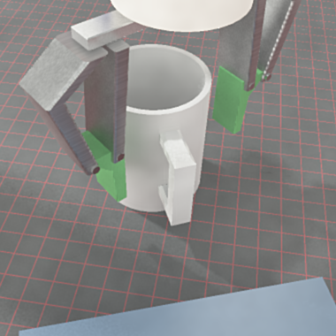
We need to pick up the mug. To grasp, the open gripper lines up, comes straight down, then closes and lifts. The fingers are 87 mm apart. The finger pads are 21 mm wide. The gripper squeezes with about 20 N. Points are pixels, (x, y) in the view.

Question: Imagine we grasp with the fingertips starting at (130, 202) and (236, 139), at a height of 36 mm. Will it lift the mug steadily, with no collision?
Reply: Yes
